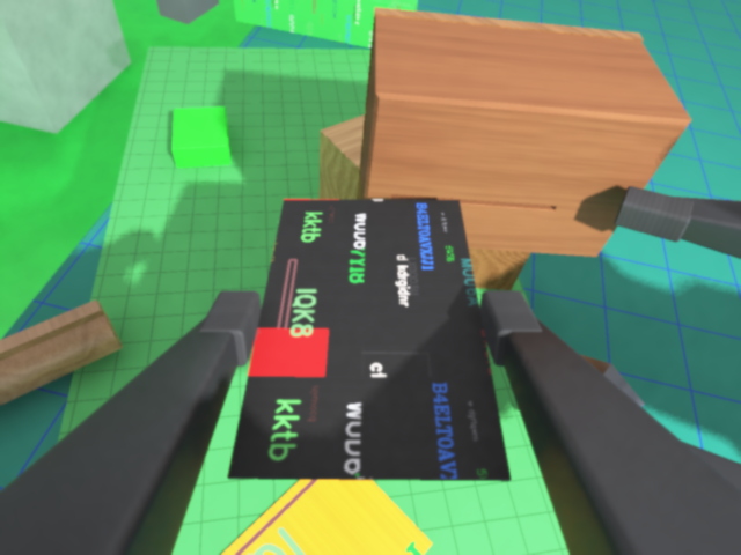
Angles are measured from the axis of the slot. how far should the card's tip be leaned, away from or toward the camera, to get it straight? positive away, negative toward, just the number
-6°

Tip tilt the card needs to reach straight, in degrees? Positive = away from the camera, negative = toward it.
-6°

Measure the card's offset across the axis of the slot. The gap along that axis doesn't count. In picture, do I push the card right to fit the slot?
Yes

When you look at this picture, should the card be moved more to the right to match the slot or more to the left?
right

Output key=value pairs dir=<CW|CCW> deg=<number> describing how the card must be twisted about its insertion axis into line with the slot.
dir=CW deg=5

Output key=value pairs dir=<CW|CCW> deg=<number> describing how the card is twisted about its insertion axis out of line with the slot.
dir=CCW deg=5

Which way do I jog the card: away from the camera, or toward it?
away
